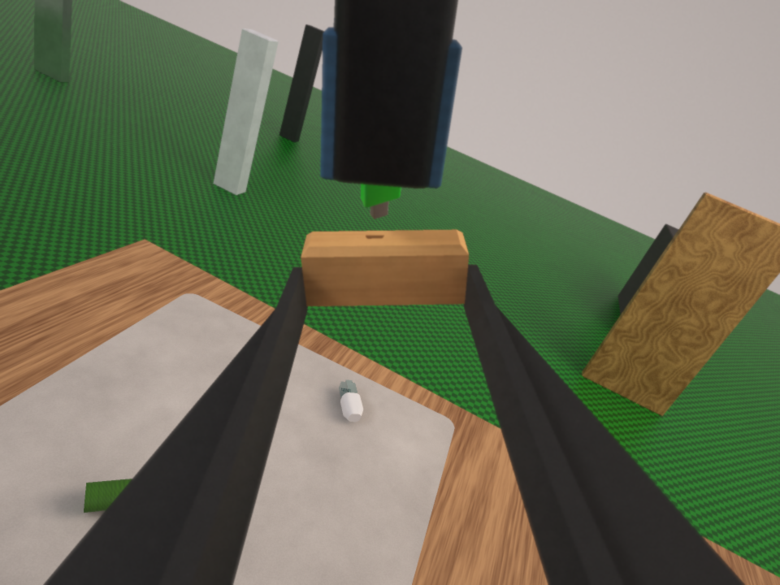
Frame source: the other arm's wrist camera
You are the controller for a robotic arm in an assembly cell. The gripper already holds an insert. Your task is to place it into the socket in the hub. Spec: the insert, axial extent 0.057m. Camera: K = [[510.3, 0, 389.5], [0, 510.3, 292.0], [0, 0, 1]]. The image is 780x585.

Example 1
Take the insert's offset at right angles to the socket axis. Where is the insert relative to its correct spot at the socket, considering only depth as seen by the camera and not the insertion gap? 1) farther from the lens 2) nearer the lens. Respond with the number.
1

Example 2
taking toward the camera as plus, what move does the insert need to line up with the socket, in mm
+1 mm

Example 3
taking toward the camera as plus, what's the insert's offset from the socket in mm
-1 mm

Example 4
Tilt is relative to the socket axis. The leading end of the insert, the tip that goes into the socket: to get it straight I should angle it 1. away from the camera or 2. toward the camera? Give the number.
2

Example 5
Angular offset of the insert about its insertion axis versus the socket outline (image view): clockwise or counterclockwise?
counterclockwise

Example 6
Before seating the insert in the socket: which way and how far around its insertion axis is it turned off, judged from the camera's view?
counterclockwise 22°

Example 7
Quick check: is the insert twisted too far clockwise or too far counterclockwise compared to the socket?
counterclockwise

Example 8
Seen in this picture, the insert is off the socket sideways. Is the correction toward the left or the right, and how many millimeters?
Toward the left, 1 mm

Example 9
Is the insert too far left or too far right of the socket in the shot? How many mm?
Right, 1 mm
